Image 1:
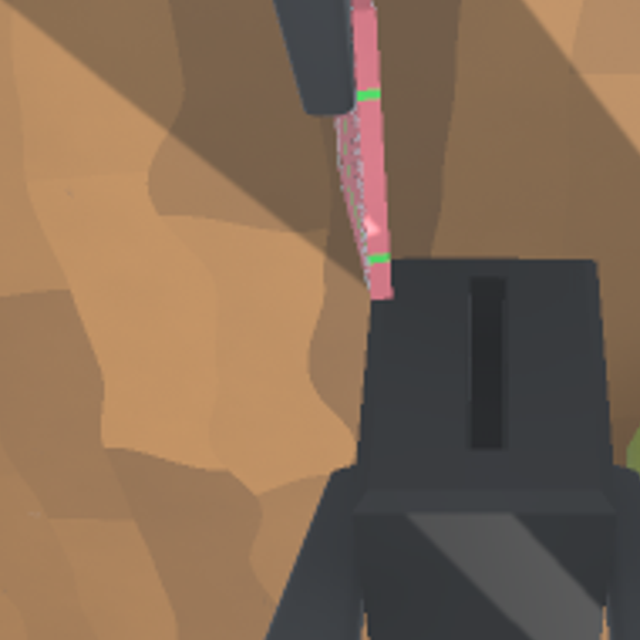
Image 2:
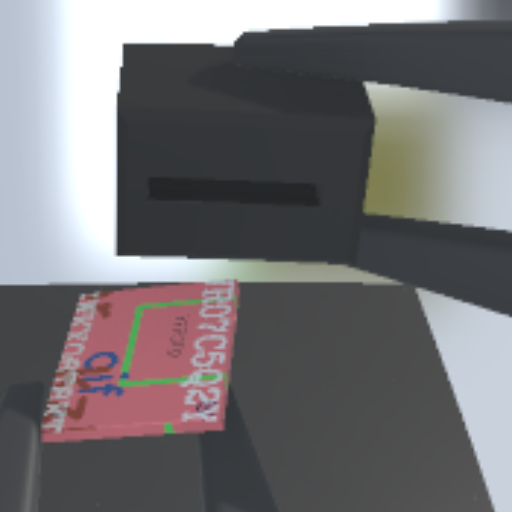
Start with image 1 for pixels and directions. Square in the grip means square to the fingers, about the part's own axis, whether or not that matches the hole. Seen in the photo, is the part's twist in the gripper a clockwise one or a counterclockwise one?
It's a counterclockwise twist.

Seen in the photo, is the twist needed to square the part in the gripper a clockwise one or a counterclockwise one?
It's a clockwise twist.

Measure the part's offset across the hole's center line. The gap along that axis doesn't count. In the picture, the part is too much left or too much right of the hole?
Too much left

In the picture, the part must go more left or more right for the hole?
More right

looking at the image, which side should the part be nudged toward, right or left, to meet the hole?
right

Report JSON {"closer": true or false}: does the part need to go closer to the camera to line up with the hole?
{"closer": true}

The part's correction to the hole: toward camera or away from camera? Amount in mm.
Toward camera, 11.7 mm.

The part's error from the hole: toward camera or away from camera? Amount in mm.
Away from camera, 11.7 mm.

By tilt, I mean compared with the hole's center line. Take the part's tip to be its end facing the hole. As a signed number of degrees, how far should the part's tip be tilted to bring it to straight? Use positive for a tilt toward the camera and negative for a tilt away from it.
-6°

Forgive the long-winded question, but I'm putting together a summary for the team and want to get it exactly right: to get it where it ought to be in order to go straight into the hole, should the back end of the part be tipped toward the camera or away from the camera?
Toward

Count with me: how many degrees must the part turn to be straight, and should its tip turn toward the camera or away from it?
6 degrees, away from the camera.

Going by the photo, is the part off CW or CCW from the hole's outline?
It's off 13° CCW.

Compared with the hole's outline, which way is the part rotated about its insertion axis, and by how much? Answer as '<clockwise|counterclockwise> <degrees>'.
counterclockwise 13
